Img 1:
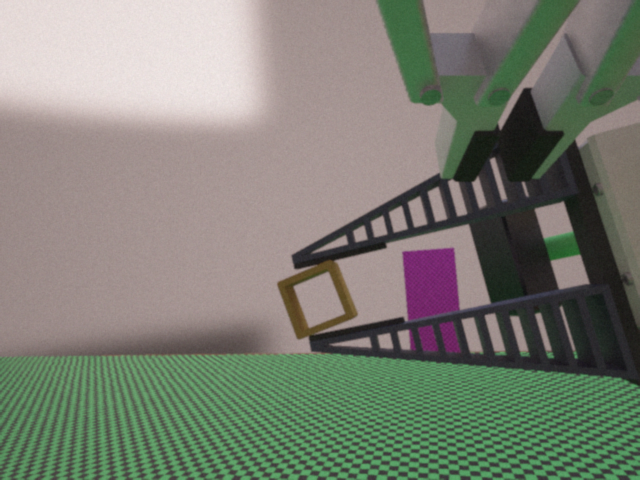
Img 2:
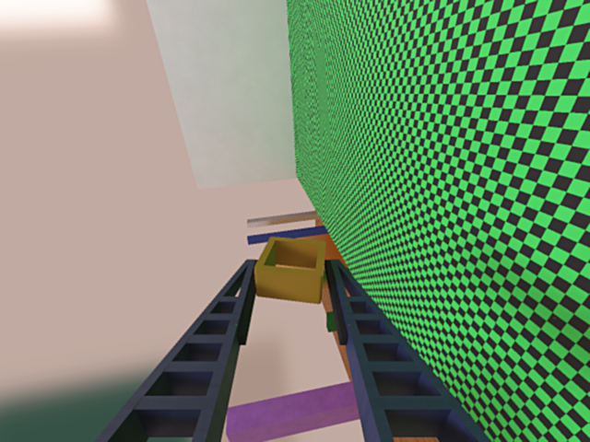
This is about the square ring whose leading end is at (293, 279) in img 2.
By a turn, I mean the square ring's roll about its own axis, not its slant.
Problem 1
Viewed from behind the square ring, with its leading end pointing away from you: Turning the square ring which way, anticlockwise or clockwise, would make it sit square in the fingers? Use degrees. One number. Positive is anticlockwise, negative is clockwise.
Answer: 9

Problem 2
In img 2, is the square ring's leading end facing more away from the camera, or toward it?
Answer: Away
